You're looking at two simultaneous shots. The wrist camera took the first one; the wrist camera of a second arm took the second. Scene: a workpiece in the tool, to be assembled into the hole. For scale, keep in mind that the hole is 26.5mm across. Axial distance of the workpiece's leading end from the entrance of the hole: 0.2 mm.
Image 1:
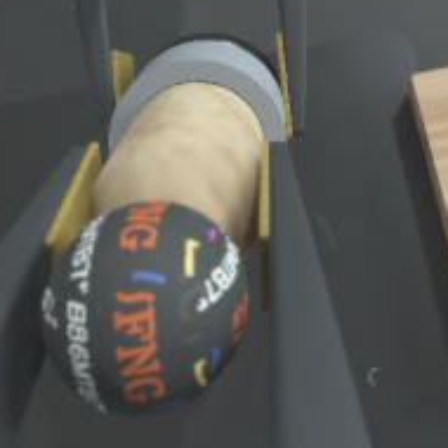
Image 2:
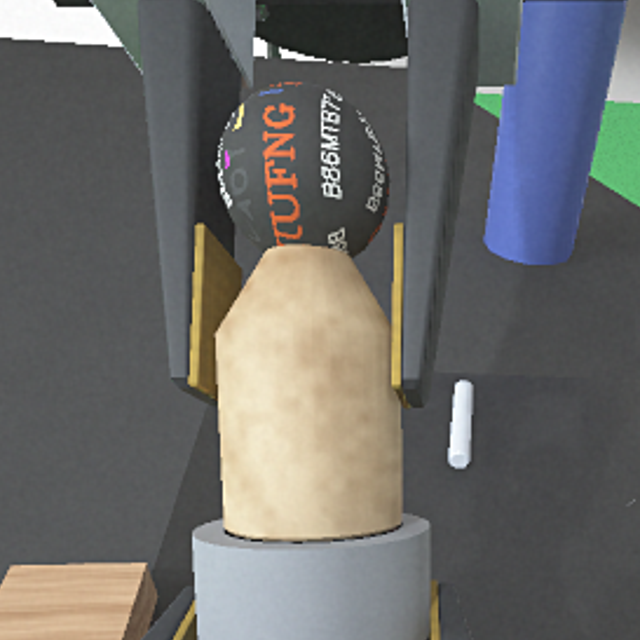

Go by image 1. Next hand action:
It's lined up and straight, so push it straight in.
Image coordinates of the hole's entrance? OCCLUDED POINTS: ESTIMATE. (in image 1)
(198,145)
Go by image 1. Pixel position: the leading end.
(198,145)
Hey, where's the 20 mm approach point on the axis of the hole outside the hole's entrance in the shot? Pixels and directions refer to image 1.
(183,190)
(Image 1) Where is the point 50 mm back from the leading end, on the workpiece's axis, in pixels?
(148,304)
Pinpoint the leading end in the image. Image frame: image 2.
(316,524)
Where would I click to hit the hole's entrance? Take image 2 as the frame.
(316,525)
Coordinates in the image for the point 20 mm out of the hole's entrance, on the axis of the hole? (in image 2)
(312,393)
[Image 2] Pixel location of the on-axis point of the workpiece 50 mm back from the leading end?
(306,178)
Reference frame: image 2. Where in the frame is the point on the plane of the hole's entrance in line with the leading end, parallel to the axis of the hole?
(316,525)
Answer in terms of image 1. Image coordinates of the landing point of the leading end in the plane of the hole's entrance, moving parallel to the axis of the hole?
(198,145)
